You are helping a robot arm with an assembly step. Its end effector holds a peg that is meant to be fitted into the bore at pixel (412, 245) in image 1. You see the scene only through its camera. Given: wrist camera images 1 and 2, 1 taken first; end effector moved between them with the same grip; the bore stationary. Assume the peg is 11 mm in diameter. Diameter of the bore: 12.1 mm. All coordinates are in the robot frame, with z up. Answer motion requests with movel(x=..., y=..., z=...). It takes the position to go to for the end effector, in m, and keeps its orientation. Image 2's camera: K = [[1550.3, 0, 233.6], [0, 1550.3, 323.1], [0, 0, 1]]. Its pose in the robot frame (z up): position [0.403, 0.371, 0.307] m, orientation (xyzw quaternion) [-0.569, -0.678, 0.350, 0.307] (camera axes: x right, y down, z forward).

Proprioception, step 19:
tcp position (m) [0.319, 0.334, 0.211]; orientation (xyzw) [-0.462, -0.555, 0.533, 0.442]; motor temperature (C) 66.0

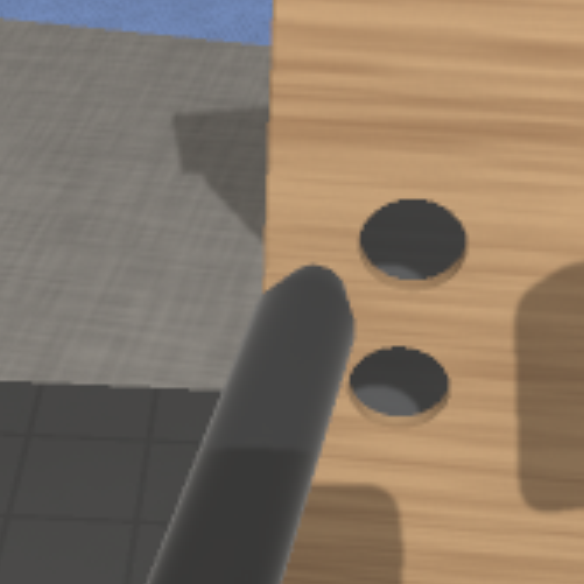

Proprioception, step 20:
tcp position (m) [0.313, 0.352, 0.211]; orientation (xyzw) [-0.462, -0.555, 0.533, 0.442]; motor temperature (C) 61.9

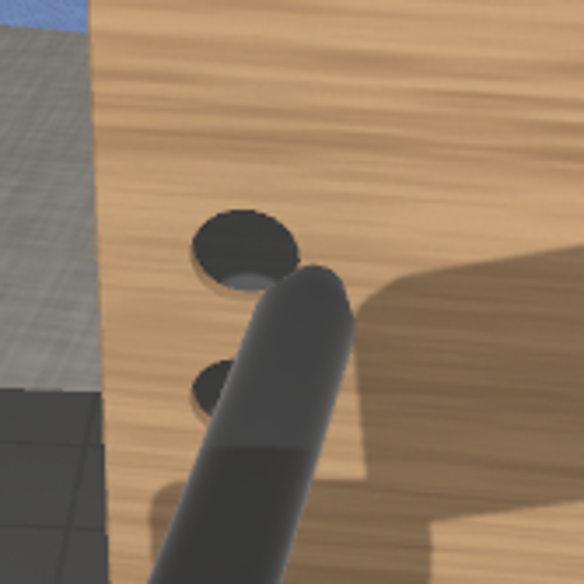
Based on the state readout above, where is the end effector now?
[0.313, 0.352, 0.211]
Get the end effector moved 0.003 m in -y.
movel(x=0.313, y=0.349, z=0.211)
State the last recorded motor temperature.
61.9 C
